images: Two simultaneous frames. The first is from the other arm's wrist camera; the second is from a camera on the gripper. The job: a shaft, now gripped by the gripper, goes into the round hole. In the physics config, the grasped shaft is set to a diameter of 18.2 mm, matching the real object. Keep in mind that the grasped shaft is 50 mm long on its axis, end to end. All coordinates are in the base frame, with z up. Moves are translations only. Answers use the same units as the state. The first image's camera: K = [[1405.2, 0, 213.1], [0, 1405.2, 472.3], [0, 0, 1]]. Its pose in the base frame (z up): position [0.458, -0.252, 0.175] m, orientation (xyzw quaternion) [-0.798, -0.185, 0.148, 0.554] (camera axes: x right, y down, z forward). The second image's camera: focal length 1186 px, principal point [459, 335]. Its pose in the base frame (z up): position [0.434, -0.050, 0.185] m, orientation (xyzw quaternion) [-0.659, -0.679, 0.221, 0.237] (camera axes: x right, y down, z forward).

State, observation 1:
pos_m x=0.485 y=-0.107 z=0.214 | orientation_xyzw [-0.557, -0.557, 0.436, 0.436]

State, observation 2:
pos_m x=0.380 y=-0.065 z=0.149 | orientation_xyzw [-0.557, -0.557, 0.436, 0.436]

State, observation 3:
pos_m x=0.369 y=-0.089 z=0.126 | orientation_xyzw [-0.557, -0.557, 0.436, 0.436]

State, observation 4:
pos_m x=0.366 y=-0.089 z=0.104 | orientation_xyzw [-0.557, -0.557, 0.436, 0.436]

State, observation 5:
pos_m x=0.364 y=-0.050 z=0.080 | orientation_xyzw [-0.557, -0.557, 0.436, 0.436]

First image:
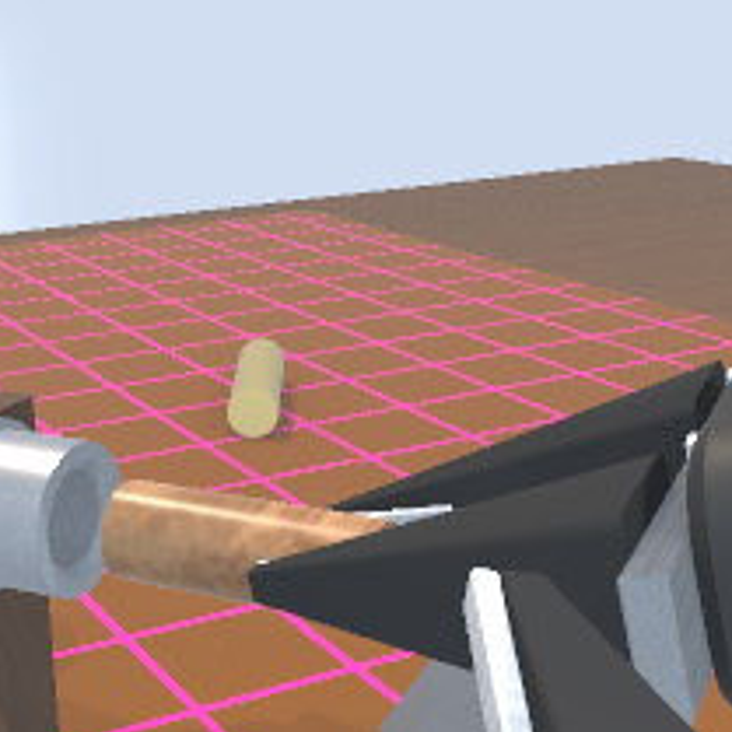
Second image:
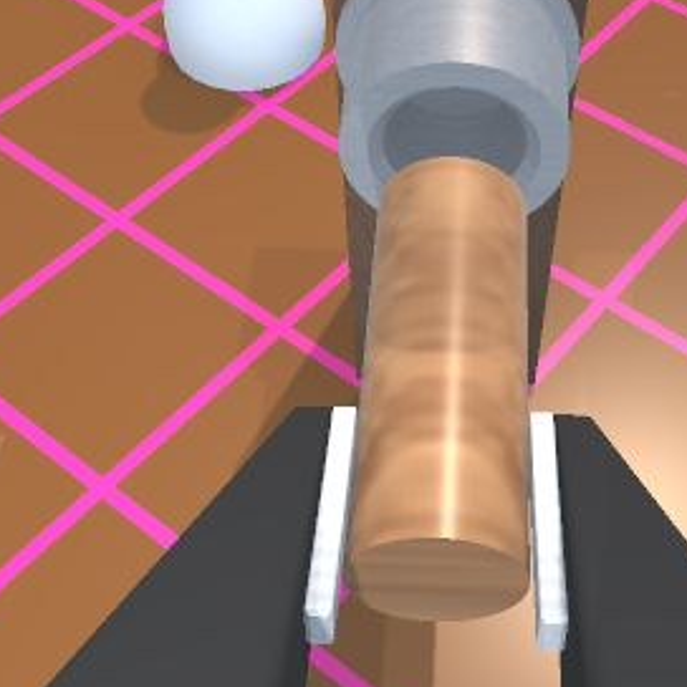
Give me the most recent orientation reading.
[-0.557, -0.557, 0.436, 0.436]
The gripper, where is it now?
x=0.364 y=-0.050 z=0.080
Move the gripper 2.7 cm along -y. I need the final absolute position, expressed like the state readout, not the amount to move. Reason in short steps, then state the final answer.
Now at x=0.364 y=-0.050 z=0.080
Move by x=0.000 y=-0.027 z=0.000
x: 0.364 + 0.000 = 0.364
y: -0.050 - 0.027 = -0.077
z: 0.080 + 0.000 = 0.080
Answer: x=0.364 y=-0.077 z=0.080
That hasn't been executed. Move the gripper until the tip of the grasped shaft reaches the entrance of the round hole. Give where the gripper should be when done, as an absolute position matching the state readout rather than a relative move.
x=0.354 y=-0.050 z=0.080
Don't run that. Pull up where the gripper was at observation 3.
x=0.369 y=-0.089 z=0.126
